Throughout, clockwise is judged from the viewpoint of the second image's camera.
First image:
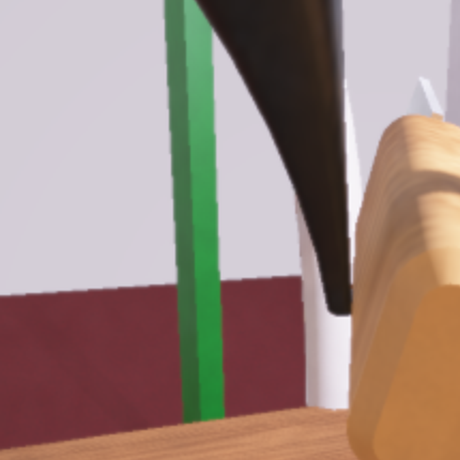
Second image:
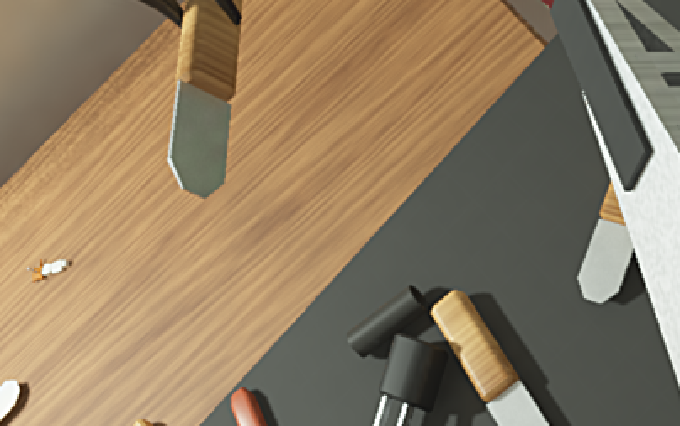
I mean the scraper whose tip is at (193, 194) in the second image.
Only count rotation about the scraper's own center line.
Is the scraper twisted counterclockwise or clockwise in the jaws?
counterclockwise

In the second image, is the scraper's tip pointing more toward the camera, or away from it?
toward

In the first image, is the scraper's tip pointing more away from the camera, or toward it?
away

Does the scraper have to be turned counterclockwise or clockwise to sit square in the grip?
clockwise
